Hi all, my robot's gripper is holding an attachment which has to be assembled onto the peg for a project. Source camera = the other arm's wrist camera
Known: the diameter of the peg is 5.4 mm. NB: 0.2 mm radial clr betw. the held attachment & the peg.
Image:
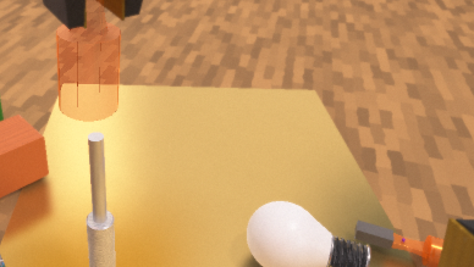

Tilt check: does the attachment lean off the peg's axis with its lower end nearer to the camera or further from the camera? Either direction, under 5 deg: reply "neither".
neither
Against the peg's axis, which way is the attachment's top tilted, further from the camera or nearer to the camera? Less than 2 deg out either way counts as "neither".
neither
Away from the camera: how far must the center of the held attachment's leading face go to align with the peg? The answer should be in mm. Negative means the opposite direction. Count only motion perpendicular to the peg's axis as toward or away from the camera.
22.0
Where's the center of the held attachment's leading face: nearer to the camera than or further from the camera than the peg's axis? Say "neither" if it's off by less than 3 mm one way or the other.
nearer
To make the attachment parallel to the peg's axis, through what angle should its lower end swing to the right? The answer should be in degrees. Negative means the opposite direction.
2.9
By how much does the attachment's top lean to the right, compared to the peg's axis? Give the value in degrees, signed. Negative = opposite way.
2.9
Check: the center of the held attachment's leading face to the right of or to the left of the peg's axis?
left
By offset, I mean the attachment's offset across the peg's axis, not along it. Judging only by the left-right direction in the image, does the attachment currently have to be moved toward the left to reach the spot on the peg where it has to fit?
No
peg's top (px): (95, 136)
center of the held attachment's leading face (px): (88, 105)
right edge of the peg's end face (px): (103, 136)
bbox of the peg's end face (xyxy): [87, 132, 103, 141]
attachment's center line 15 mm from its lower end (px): (88, 53)
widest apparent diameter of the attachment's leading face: 59 px
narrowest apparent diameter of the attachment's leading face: 30 px
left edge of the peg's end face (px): (87, 137)
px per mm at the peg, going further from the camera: 1.8
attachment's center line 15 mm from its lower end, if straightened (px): (85, 54)
